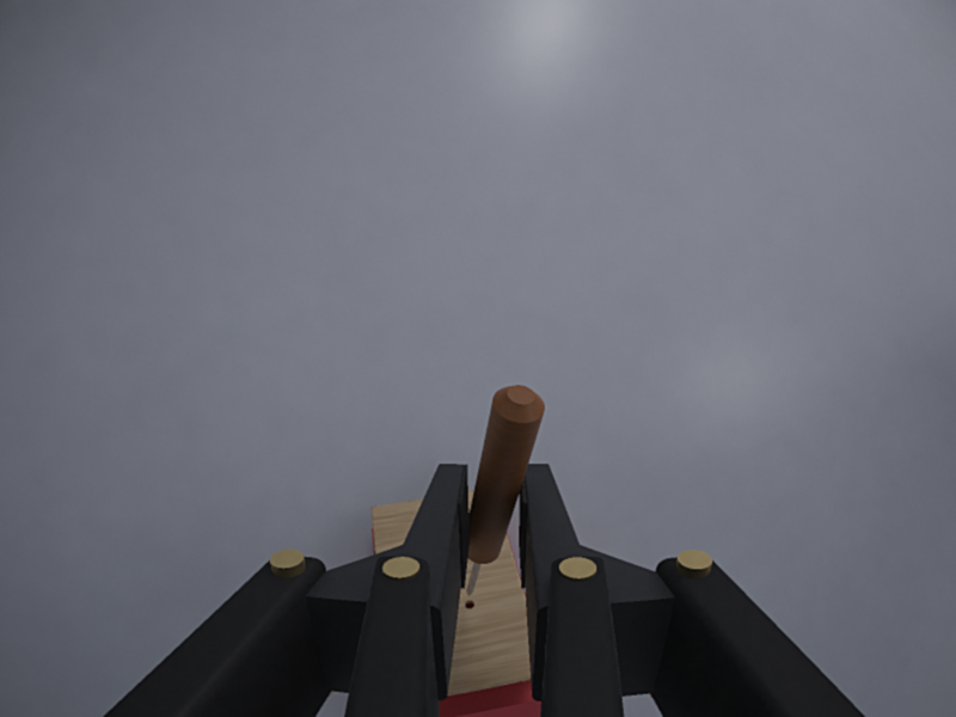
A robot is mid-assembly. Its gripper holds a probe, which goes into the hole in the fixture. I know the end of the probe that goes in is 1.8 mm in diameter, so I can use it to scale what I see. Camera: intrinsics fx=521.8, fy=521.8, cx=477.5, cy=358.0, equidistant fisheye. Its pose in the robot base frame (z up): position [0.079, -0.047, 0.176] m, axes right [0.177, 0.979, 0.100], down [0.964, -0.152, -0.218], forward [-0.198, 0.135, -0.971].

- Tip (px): [468, 595]
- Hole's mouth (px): [469, 604]
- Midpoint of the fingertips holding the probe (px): [493, 504]
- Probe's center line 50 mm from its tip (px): [499, 479]
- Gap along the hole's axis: 5 mm
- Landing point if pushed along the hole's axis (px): [469, 603]
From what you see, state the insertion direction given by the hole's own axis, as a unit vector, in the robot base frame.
[0.63, 0.00, -0.78]
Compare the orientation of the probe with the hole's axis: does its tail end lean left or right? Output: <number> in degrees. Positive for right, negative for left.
9
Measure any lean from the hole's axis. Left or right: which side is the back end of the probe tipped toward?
Right
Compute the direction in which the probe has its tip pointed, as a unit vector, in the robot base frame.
[0.60, -0.16, -0.78]
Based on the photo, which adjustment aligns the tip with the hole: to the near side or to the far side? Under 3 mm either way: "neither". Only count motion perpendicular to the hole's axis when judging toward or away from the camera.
neither
